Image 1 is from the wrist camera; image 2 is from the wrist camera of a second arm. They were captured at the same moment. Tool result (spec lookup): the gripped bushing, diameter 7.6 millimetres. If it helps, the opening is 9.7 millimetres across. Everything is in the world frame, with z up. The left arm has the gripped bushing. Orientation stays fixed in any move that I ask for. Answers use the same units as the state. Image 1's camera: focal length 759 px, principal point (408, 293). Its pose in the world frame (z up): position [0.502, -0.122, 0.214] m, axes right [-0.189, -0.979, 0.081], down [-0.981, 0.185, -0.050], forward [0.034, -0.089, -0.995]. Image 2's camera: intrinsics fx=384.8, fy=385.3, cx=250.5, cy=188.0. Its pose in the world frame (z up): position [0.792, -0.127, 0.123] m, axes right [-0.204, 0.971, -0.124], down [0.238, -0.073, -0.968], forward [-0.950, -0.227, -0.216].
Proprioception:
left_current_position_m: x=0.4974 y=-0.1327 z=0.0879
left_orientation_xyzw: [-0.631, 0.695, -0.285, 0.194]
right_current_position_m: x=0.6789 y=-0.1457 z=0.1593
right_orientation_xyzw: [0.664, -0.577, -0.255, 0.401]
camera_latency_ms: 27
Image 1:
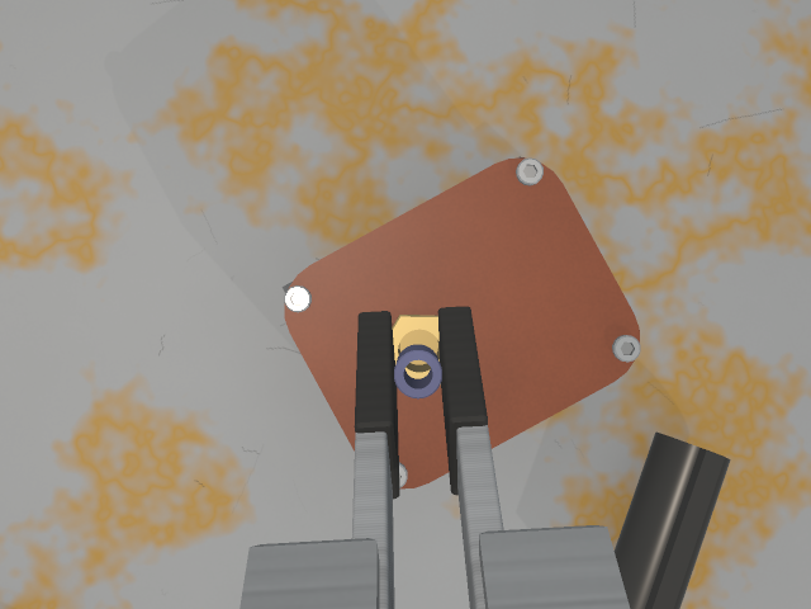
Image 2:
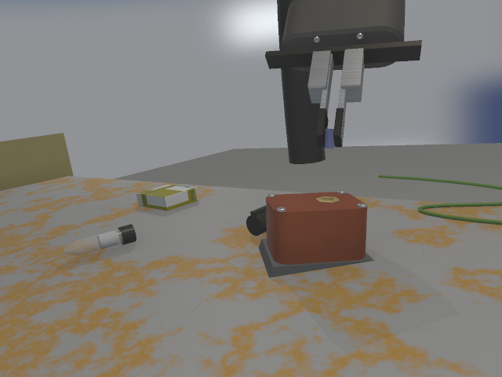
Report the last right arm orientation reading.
[0.664, -0.577, -0.255, 0.401]
